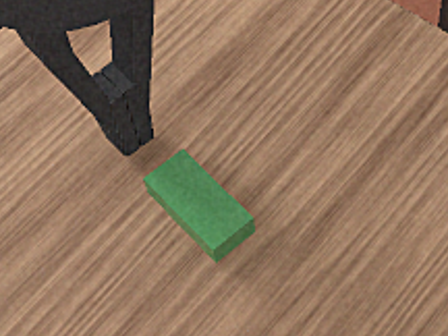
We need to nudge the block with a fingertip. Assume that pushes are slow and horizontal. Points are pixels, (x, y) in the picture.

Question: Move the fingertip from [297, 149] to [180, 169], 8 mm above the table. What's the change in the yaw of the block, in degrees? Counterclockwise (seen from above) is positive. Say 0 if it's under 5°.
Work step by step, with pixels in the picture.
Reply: In the picture, it goes mostly left.
The center of mass is at [199, 205].
The push's line passes above the center of mass.
Pushing left, above the center of mass, turns it counterclockwise.
Answer: 31
